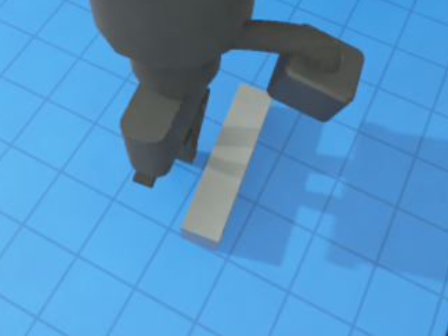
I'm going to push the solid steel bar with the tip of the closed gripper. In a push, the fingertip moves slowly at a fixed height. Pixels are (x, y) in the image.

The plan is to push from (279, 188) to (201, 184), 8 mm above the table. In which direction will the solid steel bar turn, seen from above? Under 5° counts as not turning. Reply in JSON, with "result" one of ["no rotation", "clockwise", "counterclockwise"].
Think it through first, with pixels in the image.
In the image, it goes mostly left.
The center of mass is at (228, 163).
The push's line passes below the center of mass.
Pushing left, below the center of mass, turns it clockwise.
Answer: {"result": "clockwise"}
